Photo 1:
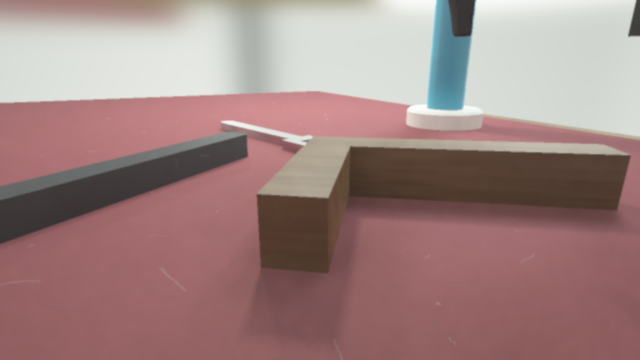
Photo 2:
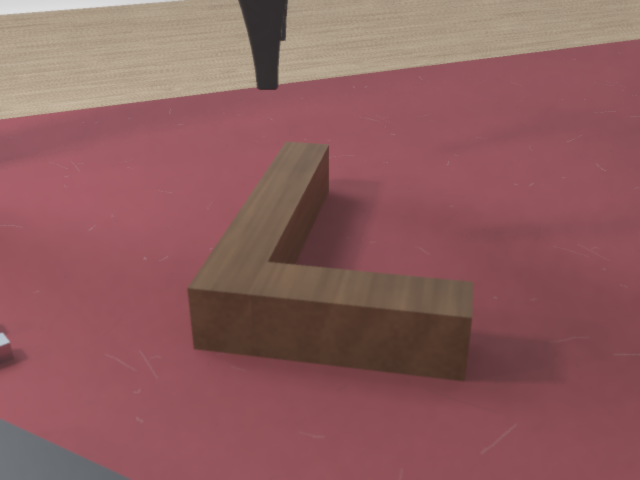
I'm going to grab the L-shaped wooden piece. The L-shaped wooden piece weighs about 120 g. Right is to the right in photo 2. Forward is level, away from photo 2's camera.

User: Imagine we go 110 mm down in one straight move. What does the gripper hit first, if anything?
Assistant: The L-shaped wooden piece
